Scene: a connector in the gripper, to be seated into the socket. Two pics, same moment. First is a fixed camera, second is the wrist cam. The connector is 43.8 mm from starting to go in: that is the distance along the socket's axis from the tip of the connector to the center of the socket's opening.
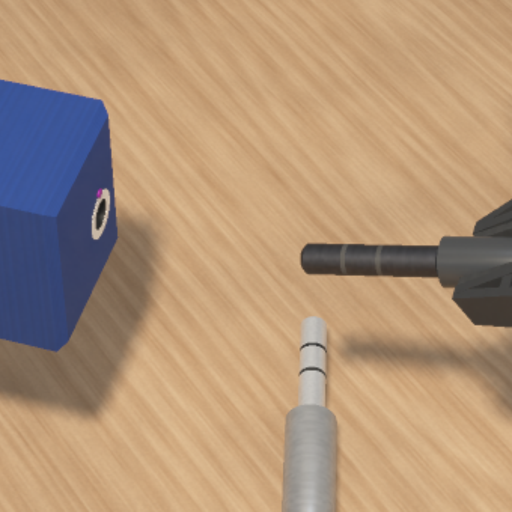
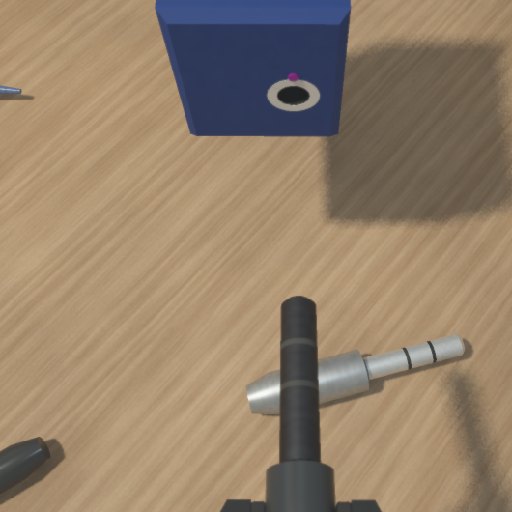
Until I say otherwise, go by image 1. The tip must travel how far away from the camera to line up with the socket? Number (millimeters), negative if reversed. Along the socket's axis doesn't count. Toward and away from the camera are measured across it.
-1.7

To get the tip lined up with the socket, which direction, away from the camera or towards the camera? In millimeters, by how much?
1.7 mm towards

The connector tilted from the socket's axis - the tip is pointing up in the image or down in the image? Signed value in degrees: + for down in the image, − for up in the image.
10.2

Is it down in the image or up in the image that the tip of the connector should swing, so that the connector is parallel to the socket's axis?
Up

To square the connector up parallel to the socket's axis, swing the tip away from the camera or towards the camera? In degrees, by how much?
10.7° towards

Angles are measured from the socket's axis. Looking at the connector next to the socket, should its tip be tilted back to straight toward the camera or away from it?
Its tip should be tilted back toward the camera.
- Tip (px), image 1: (304, 258)
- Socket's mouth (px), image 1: (100, 214)
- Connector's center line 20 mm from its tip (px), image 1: (397, 260)
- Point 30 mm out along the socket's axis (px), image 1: (237, 244)
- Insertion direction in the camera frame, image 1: [-0.95, -0.17, 0.27]
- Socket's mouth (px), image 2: (293, 95)
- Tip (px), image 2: (298, 302)
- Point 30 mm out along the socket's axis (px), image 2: (292, 229)
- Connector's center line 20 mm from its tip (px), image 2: (299, 408)
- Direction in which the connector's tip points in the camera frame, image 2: [-0.01, -0.78, 0.63]
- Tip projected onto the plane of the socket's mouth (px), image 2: (298, 99)
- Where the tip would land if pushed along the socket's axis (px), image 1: (102, 214)
